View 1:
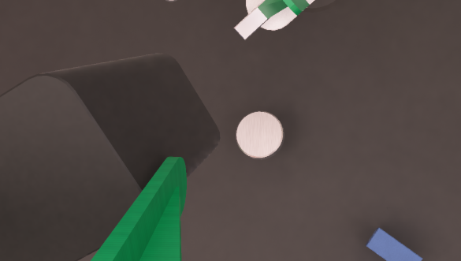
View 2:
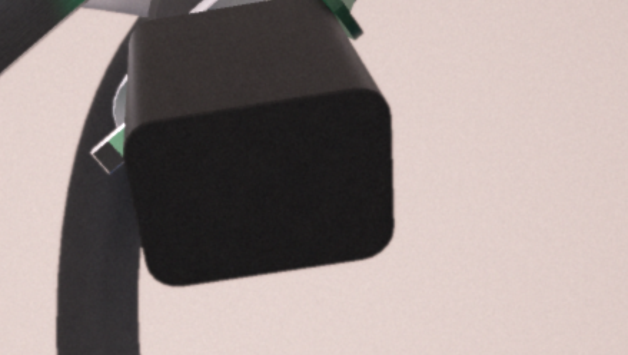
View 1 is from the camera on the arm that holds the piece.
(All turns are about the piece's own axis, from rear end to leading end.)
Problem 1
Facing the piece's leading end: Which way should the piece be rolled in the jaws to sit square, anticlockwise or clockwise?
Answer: anticlockwise

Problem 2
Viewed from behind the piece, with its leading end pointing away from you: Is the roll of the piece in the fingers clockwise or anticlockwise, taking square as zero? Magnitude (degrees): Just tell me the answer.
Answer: anticlockwise, 31°
